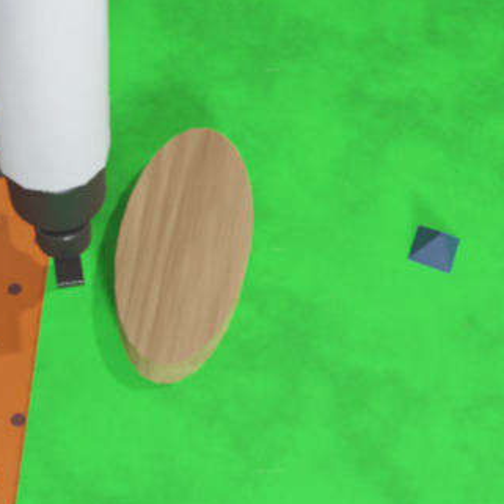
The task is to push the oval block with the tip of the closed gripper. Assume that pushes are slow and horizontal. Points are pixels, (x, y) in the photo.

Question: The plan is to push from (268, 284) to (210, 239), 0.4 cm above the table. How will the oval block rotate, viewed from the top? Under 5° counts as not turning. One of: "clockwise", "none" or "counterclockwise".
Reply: counterclockwise
